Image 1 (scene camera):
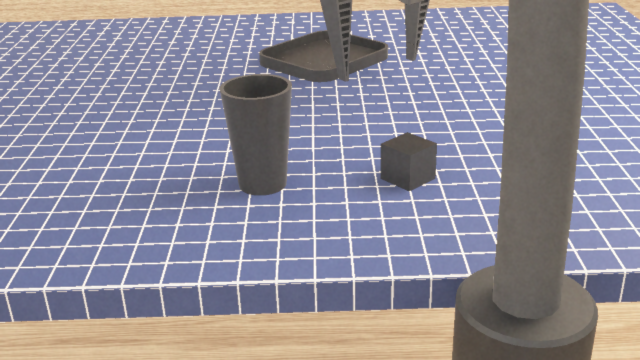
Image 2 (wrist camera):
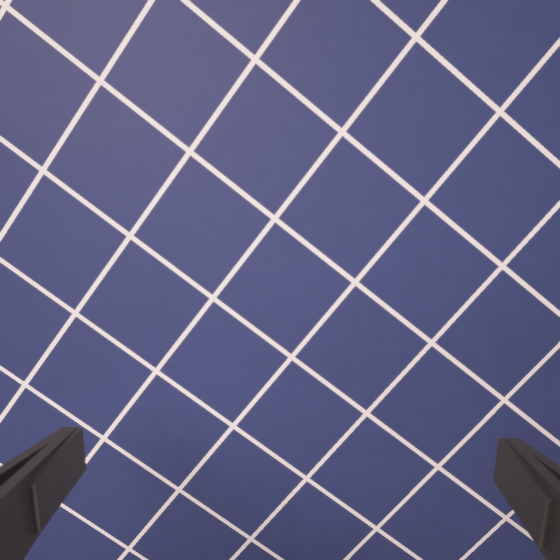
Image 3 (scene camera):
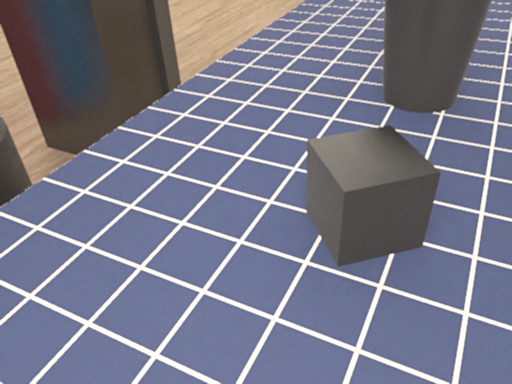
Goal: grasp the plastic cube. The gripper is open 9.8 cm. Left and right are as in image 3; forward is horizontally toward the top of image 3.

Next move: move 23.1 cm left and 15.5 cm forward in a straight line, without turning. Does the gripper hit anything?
Yes.
